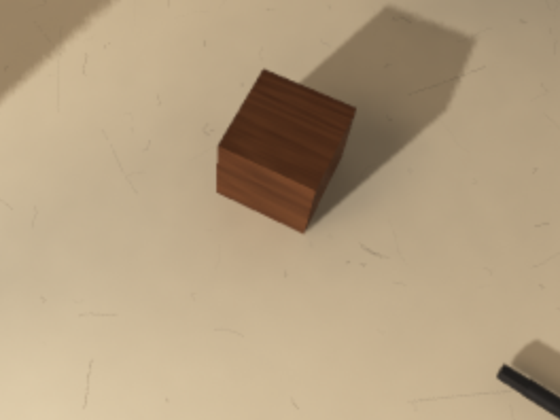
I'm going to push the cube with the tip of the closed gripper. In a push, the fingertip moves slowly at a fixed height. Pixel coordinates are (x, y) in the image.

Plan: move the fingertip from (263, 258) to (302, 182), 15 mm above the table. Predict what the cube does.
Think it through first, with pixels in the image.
In the image, it goes mostly up.
The center of mass is at (283, 151). Projected to the push's height, it's at (282, 158).
The push's line passes right of the center of mass.
Pushing up, right of the center of mass, turns it counterclockwise.
Answer: It slides, and turns counterclockwise by about 20° (seen from above).
